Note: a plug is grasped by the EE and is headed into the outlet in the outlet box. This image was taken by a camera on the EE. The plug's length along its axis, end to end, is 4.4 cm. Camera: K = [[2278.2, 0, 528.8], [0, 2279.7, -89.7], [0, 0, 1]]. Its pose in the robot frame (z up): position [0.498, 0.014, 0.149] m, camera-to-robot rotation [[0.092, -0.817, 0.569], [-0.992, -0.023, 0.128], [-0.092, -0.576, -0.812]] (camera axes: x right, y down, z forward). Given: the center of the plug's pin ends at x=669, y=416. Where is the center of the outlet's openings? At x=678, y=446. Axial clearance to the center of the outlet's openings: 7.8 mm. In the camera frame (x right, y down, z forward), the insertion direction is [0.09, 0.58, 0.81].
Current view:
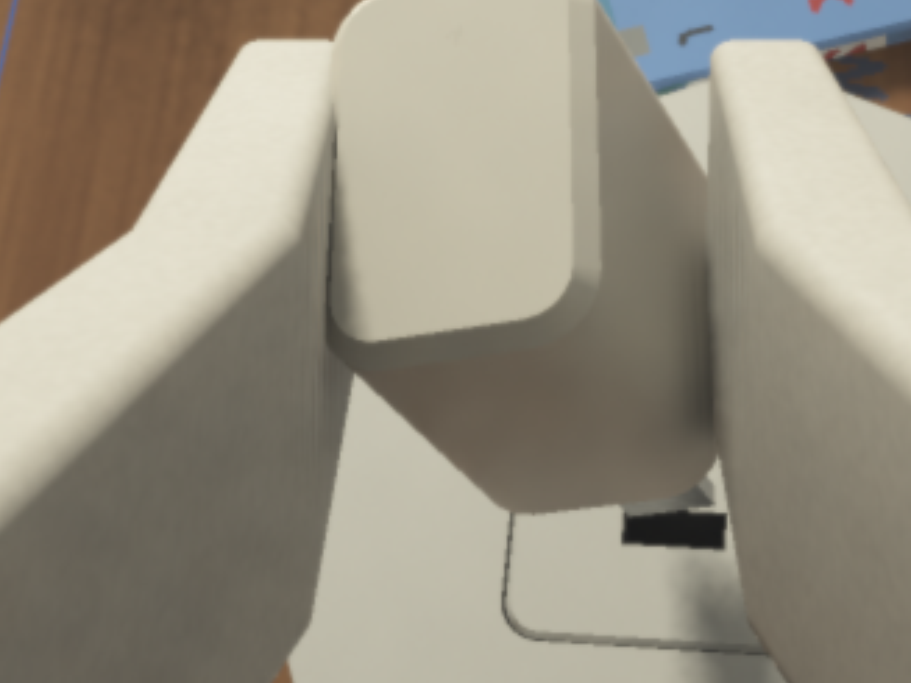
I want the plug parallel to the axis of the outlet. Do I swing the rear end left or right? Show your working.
Tip at x=669, y=416
30 mm back along its center line: x=531, y=246
If it were straight, that would be at x=649, y=222
The difference has a component of 119.5 px left
At about 16.28 px/mm, that's 119.5 / 16.28 = 7.3 mm
Its rear end leans asin(7.3 / 30) = 14° that way, so its tip points right
Answer: right
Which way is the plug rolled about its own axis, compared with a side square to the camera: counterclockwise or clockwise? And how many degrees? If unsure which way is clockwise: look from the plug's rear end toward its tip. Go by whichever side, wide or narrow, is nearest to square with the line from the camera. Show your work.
Across its tip, its midline runs from x=627, y=422 to x=711, y=410
Square to the camera, that would run from x=635, y=444 to x=703, y=388
So it's rolled about 35° clockwise
Answer: 35° clockwise
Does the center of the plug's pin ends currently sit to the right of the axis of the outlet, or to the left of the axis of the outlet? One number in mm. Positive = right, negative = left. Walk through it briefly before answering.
Tip at x=669, y=416, outlet at x=678, y=446
Gap along the axis ≈ 7.8 mm
Pushed straight in, it lands at x=673, y=457
Its miss has a component of 6.2 px left
Scale that way ≈ 13.38 px/mm
Offset = 6.2 / 13.38 = 0.5 mm
Answer: -0.5
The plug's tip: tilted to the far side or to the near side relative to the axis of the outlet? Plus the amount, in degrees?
1° to the far side
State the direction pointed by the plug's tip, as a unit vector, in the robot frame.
[0.05, -0.24, -0.97]
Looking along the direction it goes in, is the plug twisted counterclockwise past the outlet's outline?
Yes.
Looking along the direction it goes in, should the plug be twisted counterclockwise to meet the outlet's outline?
No.
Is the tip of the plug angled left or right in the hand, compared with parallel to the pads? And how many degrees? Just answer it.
19° right
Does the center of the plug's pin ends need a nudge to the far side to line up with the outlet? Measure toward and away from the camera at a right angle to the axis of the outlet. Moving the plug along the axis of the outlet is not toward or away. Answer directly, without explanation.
yes
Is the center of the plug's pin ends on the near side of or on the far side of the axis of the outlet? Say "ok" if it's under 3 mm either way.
ok
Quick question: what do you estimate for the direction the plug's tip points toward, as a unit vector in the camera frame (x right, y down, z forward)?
[0.33, 0.52, 0.78]
